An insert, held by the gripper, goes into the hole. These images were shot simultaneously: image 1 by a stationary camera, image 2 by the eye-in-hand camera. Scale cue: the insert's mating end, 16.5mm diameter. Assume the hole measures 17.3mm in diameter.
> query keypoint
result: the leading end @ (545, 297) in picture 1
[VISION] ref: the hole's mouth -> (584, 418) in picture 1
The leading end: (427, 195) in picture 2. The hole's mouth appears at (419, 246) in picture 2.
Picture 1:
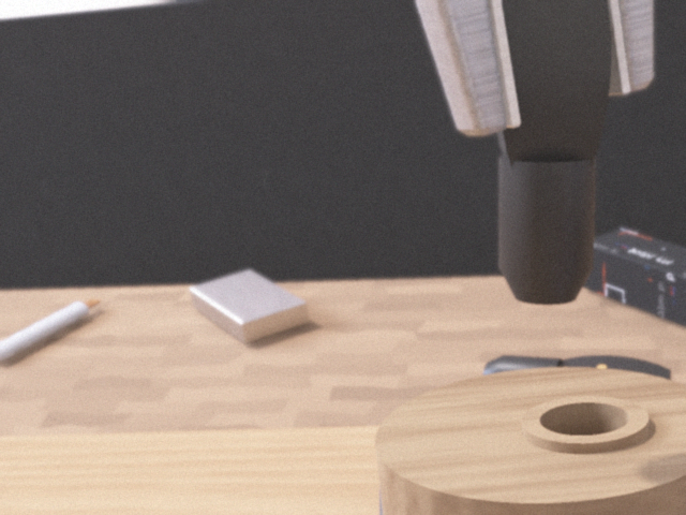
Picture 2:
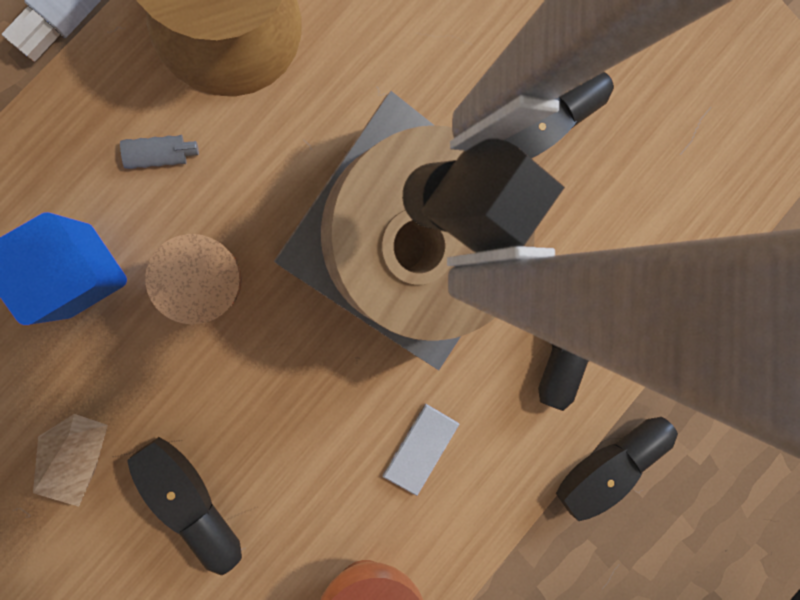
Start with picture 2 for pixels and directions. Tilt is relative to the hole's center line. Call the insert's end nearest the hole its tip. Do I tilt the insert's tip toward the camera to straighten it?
Yes.
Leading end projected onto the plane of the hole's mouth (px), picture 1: (556, 449)
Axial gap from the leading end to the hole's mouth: 29 mm
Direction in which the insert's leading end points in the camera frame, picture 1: [0.02, 0.98, 0.20]
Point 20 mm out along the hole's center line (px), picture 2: (440, 247)
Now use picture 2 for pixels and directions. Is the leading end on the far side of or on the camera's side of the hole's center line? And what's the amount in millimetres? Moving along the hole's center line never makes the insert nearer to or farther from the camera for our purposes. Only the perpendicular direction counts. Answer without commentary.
Camera's side, 6 mm
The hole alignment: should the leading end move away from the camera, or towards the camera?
Away
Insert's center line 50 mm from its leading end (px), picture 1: (549, 9)
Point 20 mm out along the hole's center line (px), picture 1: (577, 320)
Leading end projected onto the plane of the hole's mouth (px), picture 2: (398, 202)
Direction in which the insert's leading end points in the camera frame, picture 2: [-0.23, -0.18, 0.96]
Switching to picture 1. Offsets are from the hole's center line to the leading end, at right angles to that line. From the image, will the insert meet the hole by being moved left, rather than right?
No
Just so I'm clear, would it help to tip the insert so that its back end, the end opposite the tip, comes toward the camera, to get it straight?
Yes
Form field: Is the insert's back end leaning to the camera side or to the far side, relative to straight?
The back end leans 2° to the far side.
